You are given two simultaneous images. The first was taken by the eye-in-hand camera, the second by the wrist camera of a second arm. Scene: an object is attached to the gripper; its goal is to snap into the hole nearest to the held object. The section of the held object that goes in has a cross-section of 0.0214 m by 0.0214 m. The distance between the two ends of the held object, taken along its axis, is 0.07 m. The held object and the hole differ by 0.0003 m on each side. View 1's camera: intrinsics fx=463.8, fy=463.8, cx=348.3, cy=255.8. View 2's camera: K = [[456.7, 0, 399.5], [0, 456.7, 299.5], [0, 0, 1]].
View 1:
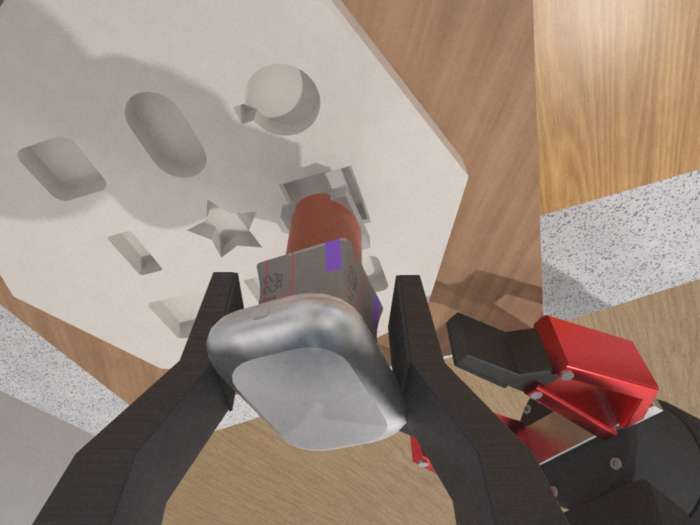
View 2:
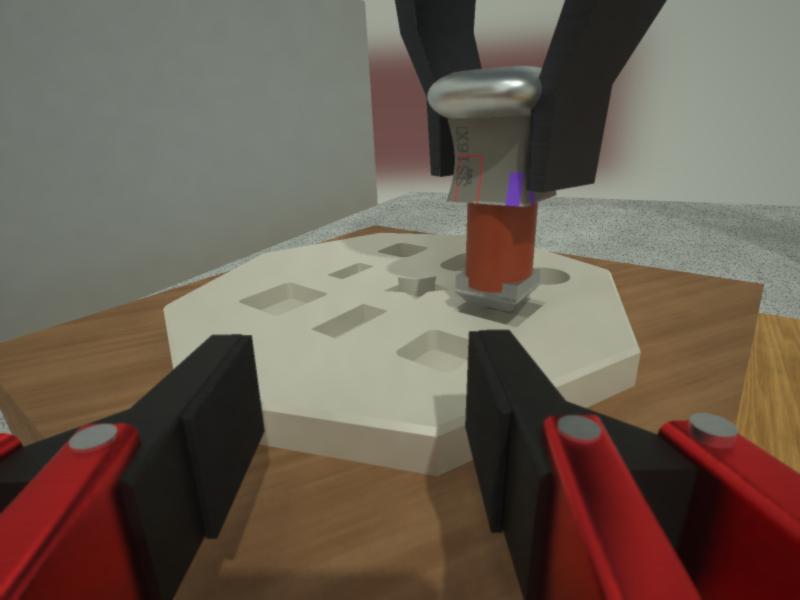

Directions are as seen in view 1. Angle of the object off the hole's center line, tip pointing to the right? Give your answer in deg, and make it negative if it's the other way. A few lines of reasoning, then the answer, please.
Tip at (327, 213)
50 mm back along its center line: (319, 332)
If it were straight, that would be at (324, 337)
The difference has a component of 5.4 px to the left
At about 4.03 px/mm, that's 5.4 / 4.03 = 1.3 mm
Its rear end leans asin(1.3 / 50) = 1° that way, so its tip points to the right
Answer: 1
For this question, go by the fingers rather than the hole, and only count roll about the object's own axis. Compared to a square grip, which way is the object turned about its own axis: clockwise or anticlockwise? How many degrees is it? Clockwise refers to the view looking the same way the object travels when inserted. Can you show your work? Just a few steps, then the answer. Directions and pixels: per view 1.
Across its tip, its midline runs from (307, 219) to (348, 206)
Square in the fingers, that would run from (305, 212) to (349, 214)
So it's rolled about 24° anticlockwise
Answer: Anticlockwise, 24°
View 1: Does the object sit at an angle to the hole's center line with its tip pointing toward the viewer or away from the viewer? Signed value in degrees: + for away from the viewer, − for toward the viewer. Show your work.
If it were straight, the object would be seen about 38° from end-on
It's seen about 36° from end-on
Its rear end leans 38 - 36 = 2° toward the viewer, so its tip points away from the viewer
Answer: 2
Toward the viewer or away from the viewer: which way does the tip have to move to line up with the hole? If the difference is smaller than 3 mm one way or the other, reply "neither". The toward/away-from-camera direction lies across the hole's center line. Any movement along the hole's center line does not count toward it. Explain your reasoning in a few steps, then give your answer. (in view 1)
View 1: tip at (327, 213), hole at (326, 204)
View 2: tip at (497, 300), hole at (500, 306)
Let g be the gap along the axis, d the offset away from view 1's camera, and s the offset to the right in view 1
s ≈ 0.5 mm
In view 1 it looks 3.0 mm out along the axis: 0.6 g + 0.8 d = 3.0
In view 2 it looks 1.8 mm out along the axis: 0.92 g - 0.27 d - 0.29 s = 1.8
Solving: g = 2.6 mm, d = 1.8 mm
Answer: neither
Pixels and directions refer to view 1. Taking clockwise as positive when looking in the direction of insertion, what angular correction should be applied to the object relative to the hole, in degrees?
4°
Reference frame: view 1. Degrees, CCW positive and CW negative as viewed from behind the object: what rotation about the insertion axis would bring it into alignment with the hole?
-4°
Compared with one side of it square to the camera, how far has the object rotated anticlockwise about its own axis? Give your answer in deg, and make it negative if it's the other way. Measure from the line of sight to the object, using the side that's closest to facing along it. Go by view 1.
26
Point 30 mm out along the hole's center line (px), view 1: (324, 268)
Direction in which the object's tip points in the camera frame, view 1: [0.01, -0.66, 0.75]
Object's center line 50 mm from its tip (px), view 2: (505, 147)
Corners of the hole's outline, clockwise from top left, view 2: (456, 310), (487, 290), (543, 302), (515, 325)
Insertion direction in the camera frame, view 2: [0.04, 0.92, 0.38]
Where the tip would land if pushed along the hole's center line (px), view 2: (497, 308)
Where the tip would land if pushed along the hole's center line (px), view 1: (327, 208)
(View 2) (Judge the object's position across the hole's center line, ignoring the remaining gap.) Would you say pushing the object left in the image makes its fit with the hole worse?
Yes
